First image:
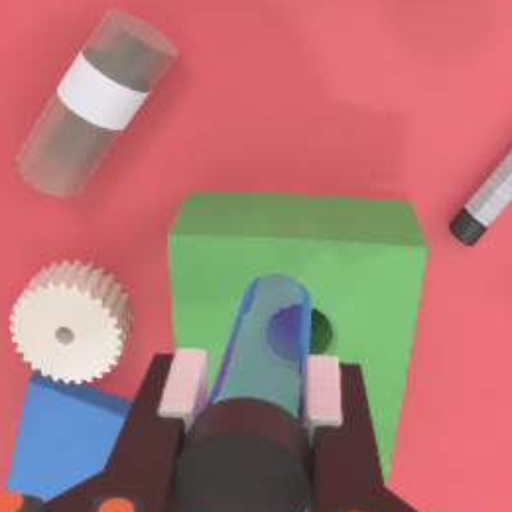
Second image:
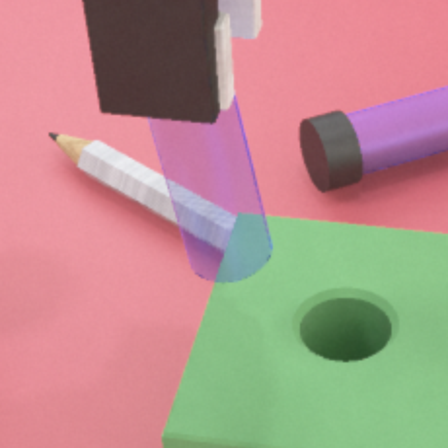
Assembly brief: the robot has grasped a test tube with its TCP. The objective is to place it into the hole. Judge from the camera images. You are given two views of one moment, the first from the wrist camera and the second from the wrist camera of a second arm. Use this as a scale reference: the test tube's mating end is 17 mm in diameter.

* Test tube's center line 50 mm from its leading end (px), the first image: (256, 406)
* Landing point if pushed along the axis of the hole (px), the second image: (237, 331)
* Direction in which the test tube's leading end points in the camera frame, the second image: [0.17, 0.76, 0.63]
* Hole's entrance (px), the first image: (298, 337)

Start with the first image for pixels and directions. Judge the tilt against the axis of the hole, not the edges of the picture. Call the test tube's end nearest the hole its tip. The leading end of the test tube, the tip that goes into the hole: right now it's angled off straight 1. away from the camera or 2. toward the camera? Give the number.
1

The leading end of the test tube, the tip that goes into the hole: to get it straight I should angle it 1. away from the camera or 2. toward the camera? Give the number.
2

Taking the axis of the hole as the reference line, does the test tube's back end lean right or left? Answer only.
Left
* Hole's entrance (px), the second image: (345, 323)

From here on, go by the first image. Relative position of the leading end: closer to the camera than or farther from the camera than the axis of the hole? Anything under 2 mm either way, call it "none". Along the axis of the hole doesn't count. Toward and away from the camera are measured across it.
Closer
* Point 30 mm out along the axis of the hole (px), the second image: (344, 213)
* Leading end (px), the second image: (231, 256)
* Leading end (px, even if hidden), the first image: (276, 305)
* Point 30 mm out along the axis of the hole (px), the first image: (296, 400)
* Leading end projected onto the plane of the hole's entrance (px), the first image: (280, 267)
